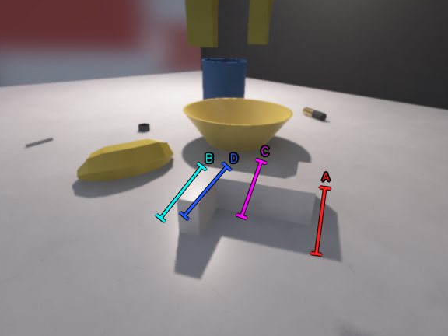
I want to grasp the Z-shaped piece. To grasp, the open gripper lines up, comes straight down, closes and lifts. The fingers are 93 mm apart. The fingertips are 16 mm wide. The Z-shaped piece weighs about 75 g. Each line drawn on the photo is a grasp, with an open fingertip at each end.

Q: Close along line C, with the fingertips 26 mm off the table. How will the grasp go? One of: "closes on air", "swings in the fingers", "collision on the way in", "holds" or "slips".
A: holds
